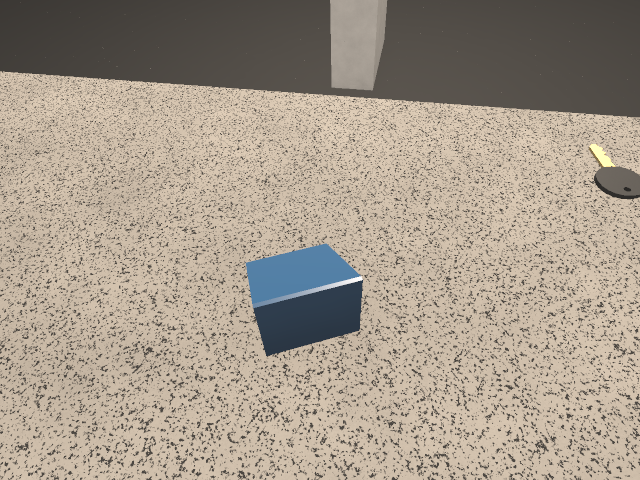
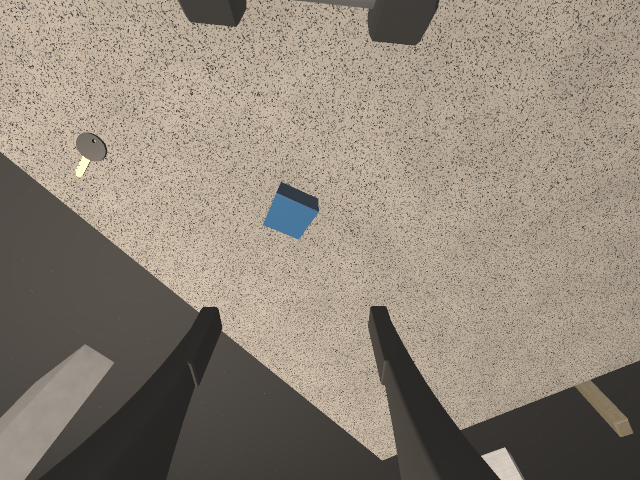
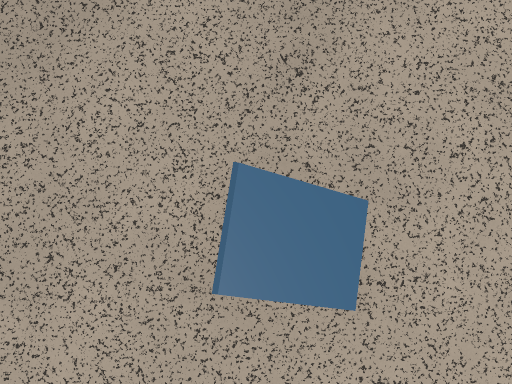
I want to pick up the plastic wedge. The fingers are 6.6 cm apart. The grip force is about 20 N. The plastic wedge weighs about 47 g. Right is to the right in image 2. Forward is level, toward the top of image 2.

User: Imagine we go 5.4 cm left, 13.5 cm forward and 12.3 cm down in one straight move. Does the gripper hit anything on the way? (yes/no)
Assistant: no
